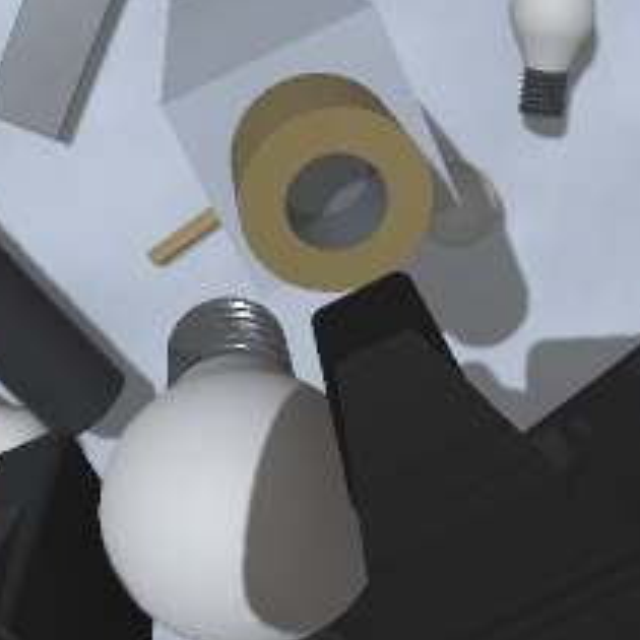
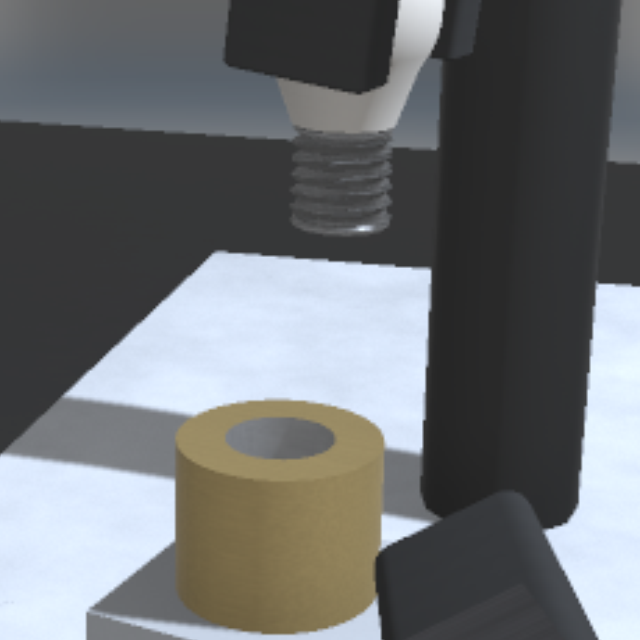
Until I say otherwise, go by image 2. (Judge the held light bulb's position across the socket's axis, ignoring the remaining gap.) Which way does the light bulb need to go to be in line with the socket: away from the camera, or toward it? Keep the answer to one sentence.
It needs to go toward the camera.
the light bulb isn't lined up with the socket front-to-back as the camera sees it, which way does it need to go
forward, toward the camera
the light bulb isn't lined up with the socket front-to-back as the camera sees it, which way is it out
back, away from the camera
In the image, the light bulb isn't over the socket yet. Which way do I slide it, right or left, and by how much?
Left, 7.2 mm
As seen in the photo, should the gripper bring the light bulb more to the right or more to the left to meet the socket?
It should bring it more to the left.
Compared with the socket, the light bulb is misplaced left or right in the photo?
Right
